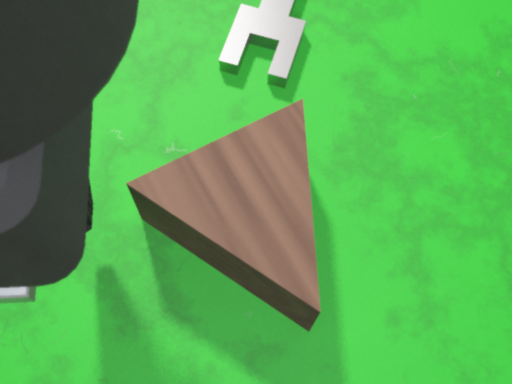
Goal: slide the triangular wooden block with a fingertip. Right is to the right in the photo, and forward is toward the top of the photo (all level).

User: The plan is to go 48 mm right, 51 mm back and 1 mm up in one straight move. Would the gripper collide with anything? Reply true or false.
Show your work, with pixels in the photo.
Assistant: Path of the gripper's tip: (84, 216) to (213, 362)
Height above the table: 18 mm to 19 mm
Nothing is in the way.
Answer: false
